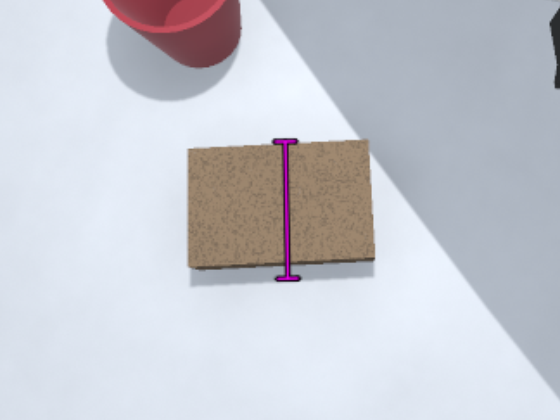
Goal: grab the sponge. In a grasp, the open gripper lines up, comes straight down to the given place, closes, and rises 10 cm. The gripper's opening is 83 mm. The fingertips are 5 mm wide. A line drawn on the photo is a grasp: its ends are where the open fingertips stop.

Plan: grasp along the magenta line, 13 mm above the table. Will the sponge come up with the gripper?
Yes
